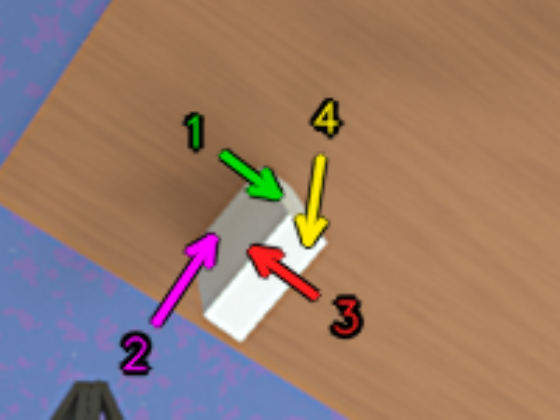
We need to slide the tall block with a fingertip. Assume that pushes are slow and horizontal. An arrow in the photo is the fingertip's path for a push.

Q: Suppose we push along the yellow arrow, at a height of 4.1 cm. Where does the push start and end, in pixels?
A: From [320, 158] to [307, 242]

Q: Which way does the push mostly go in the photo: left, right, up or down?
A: down

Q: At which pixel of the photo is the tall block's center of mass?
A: [252, 246]

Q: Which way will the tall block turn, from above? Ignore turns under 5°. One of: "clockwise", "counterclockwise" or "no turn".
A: clockwise
